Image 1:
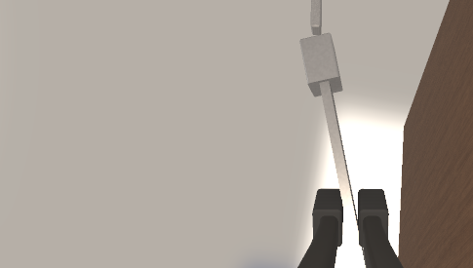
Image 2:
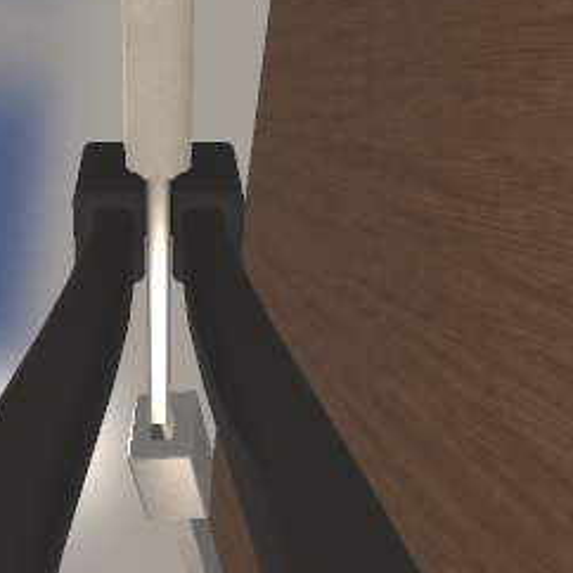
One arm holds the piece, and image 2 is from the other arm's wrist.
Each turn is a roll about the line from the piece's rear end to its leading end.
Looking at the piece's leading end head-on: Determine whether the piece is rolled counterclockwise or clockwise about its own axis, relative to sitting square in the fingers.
clockwise
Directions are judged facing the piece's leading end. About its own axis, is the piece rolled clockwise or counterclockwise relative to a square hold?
clockwise
